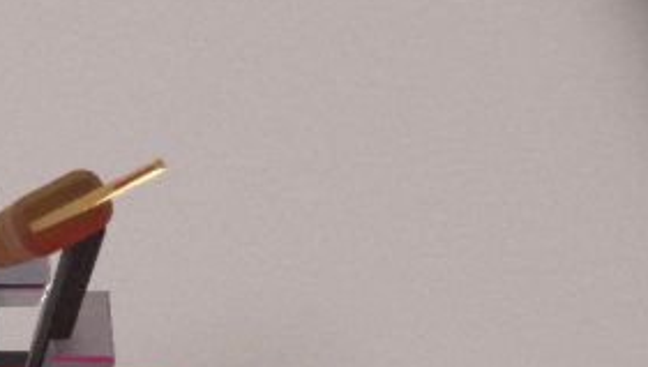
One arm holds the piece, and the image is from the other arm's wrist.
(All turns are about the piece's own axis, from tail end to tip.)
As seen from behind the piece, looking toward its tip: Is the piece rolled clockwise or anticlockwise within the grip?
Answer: clockwise
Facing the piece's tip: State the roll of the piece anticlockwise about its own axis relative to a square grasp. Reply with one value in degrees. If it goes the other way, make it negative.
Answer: 28.6
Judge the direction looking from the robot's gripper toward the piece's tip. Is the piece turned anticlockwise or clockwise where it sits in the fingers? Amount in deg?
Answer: clockwise, 28.6°
